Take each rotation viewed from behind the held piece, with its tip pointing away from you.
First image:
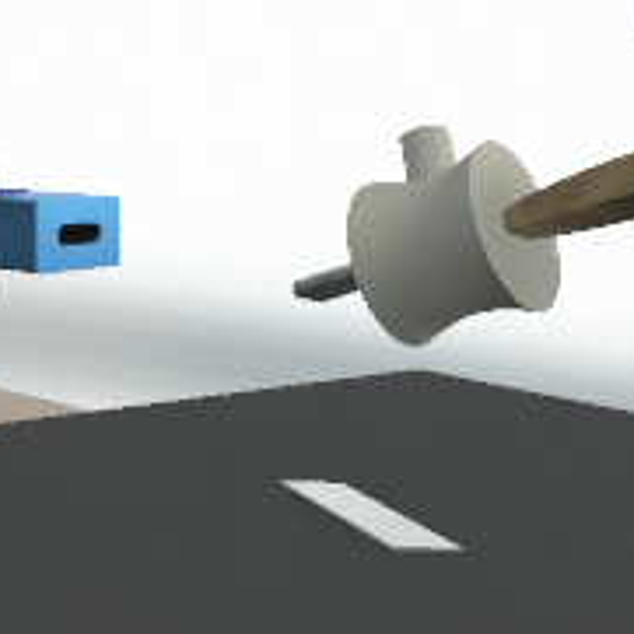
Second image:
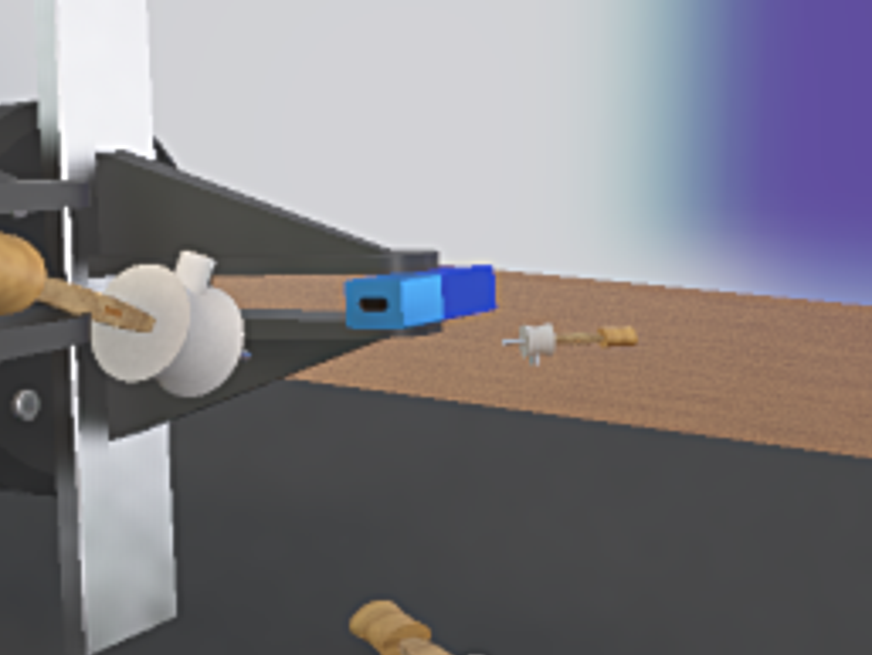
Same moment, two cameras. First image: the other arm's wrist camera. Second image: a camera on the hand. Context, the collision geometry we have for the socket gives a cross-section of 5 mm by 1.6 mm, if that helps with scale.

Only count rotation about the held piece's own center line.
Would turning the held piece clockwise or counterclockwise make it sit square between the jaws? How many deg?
Counterclockwise, 10.7°
